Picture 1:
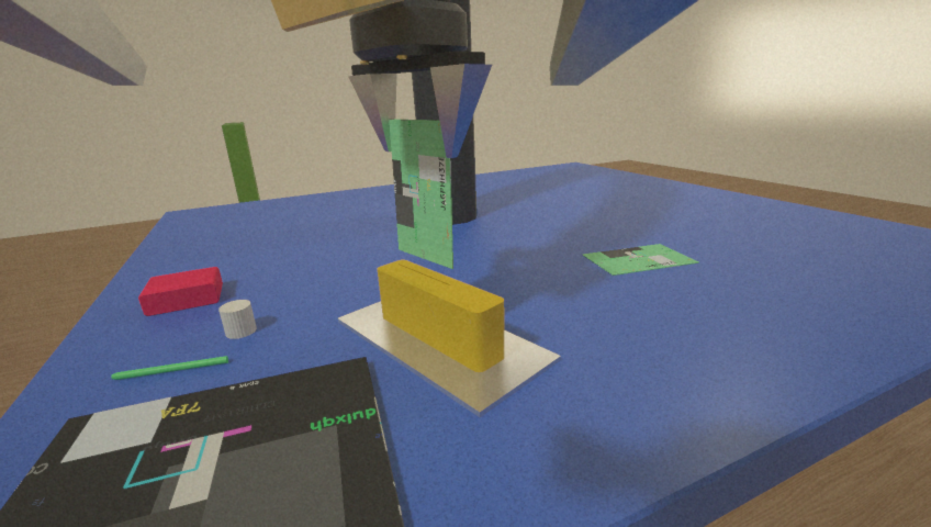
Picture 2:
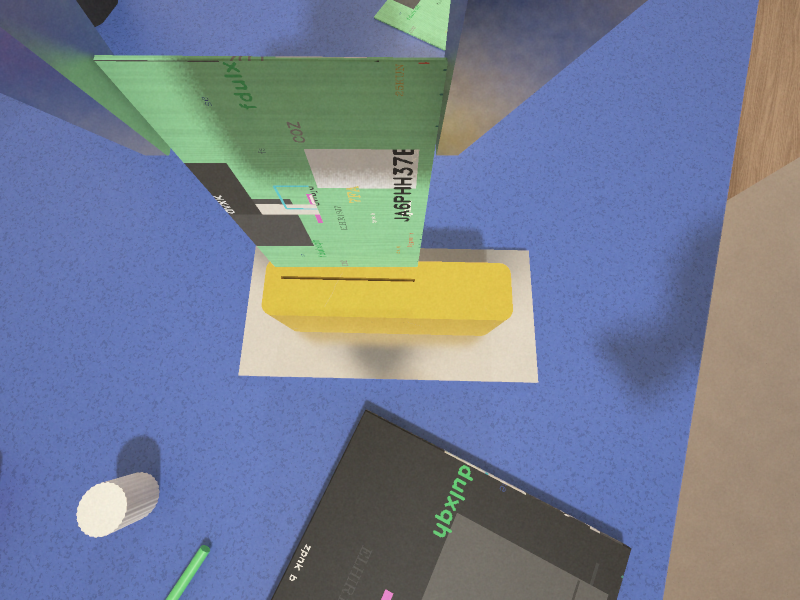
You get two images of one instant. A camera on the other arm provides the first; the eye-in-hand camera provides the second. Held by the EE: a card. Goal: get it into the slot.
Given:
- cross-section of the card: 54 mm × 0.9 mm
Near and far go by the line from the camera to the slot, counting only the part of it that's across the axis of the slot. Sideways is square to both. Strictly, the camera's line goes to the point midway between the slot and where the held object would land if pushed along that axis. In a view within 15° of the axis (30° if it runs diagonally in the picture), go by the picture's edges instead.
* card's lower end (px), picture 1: (424, 258)
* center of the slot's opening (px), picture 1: (422, 274)
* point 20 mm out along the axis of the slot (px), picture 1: (420, 245)
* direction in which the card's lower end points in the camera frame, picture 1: [0.02, 0.94, 0.35]
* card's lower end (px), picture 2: (346, 266)
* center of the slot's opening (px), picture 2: (347, 278)
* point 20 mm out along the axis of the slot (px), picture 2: (339, 261)
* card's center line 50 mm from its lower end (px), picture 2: (319, 191)
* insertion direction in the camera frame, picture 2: [0.00, 0.26, 0.97]
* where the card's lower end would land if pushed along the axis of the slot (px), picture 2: (350, 274)
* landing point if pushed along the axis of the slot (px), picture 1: (425, 273)
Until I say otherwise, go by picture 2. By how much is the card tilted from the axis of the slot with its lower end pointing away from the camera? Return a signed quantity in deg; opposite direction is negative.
-1
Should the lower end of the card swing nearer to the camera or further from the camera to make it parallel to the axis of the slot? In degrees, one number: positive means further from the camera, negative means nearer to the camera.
1
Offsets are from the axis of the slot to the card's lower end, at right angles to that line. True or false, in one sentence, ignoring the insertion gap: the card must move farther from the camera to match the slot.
False, it must not move farther from the camera.
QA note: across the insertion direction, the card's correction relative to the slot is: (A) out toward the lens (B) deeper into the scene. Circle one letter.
A
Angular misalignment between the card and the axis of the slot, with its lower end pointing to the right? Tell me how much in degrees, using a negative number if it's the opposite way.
-1
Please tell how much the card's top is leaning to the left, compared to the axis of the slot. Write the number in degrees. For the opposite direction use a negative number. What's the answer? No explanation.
-1
